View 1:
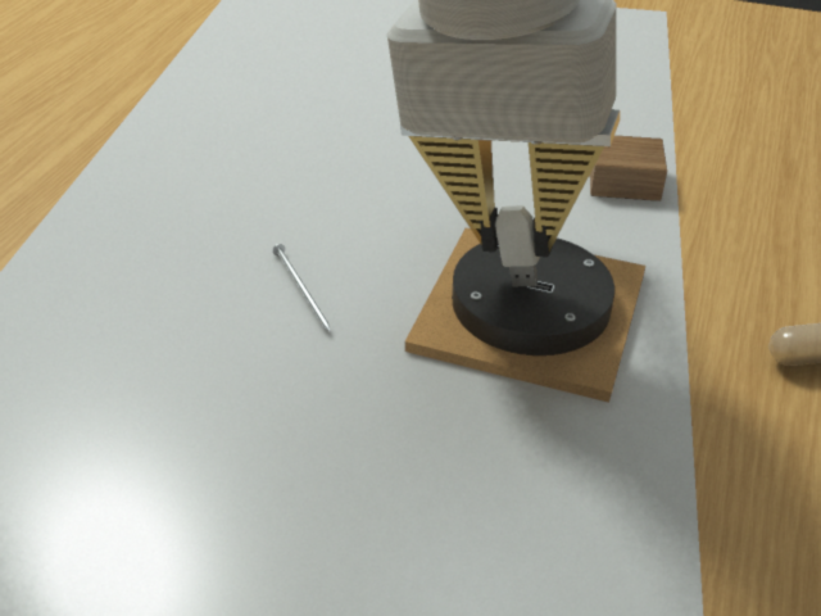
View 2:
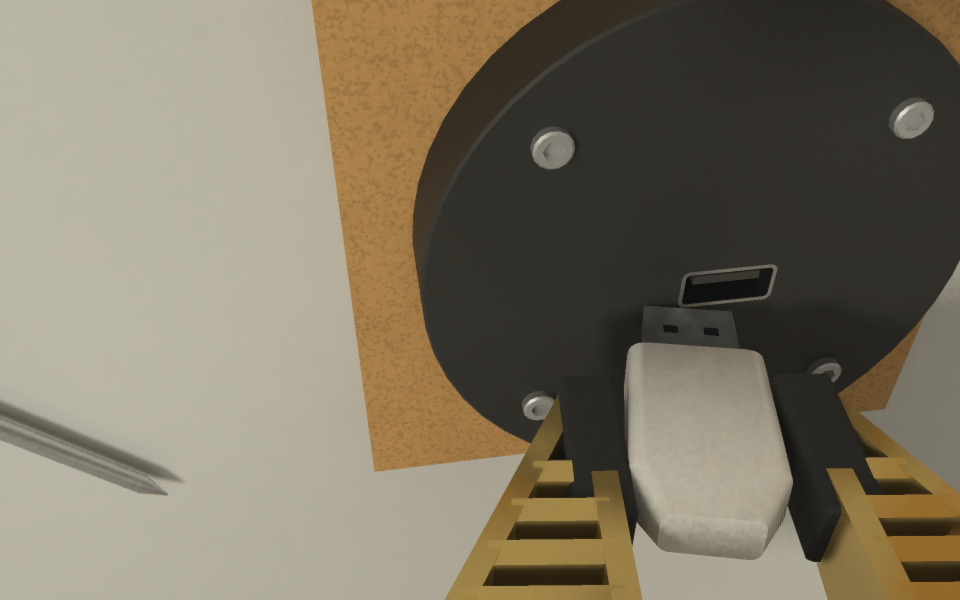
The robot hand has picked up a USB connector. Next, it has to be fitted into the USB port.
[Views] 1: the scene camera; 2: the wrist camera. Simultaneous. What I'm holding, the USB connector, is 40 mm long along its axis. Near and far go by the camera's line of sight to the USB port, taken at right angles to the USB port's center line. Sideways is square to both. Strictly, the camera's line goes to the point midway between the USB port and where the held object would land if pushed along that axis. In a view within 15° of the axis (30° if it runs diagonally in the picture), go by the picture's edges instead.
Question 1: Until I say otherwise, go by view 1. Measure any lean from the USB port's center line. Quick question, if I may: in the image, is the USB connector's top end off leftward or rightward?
It is off 15° leftward.
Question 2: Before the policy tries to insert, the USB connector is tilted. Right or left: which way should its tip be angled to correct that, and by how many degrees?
Left, 15 degrees
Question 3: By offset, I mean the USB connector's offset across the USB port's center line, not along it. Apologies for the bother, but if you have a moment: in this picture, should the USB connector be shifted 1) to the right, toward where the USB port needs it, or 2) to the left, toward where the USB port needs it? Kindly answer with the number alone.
1
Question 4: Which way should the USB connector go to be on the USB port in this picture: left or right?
right
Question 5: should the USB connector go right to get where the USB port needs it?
yes
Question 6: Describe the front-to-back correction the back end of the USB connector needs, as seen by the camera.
Leaning toward the camera
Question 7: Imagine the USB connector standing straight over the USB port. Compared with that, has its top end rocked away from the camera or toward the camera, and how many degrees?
Away from the camera, 11 degrees.
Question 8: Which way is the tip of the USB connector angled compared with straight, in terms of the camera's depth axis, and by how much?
Toward the camera, 11°
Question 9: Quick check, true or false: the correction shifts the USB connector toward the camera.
False
